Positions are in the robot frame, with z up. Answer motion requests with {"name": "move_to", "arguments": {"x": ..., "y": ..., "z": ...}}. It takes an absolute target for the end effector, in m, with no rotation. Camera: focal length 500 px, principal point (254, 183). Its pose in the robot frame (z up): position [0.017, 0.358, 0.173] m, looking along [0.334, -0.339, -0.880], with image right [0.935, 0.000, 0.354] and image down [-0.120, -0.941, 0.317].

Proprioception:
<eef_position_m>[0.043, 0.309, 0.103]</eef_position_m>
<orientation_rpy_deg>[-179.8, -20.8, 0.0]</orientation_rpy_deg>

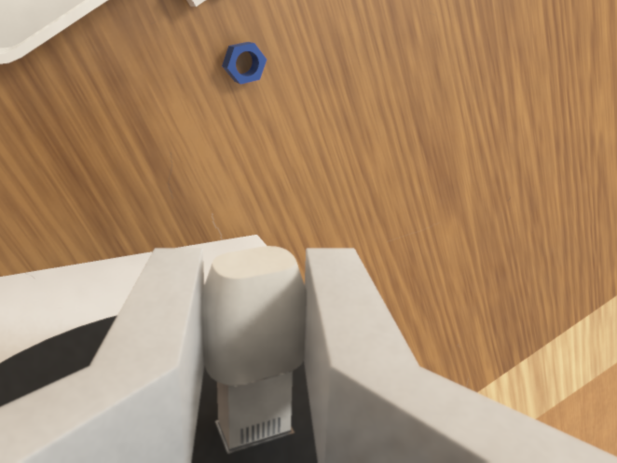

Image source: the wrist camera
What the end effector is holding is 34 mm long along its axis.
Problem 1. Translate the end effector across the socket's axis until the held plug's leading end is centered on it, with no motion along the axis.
{"name": "move_to", "arguments": {"x": 0.043, "y": 0.309, "z": 0.103}}
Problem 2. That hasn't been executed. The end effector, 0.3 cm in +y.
{"name": "move_to", "arguments": {"x": 0.043, "y": 0.312, "z": 0.103}}
